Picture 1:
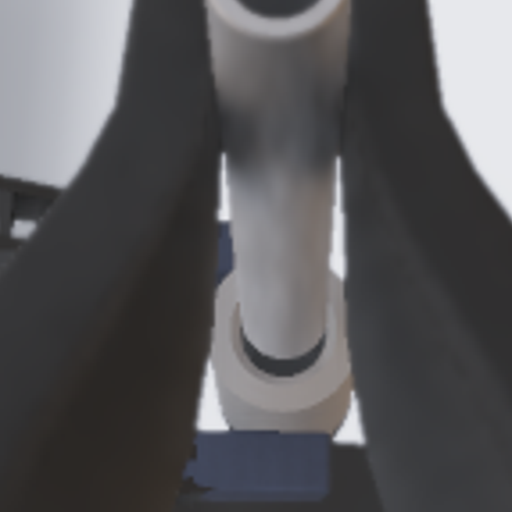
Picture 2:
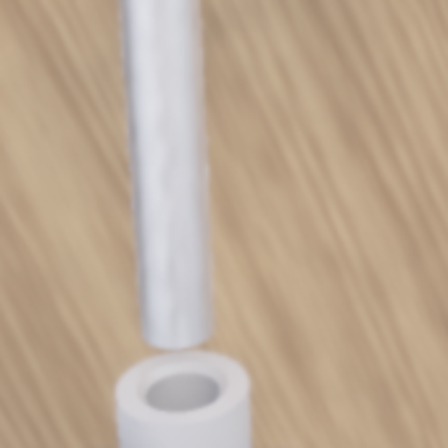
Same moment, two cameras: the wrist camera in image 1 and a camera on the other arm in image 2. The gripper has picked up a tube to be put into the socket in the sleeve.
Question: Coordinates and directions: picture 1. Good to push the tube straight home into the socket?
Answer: Yes. It's lined up and straight, so guide it straight in.
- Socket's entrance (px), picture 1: (283, 329)
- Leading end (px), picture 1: (284, 313)
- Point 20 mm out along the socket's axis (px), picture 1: (282, 287)
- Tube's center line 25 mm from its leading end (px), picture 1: (283, 257)
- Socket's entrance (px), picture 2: (182, 386)
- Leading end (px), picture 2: (178, 329)
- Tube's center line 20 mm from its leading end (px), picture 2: (169, 170)
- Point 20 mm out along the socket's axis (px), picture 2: (172, 233)
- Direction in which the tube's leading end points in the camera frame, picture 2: [0.00, 0.94, 0.34]
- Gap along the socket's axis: 7.6 mm
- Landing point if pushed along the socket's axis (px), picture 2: (181, 385)
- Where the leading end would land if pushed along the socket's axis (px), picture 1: (284, 328)
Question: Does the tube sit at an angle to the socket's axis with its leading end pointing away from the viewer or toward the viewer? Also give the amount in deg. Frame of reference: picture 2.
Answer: 0°
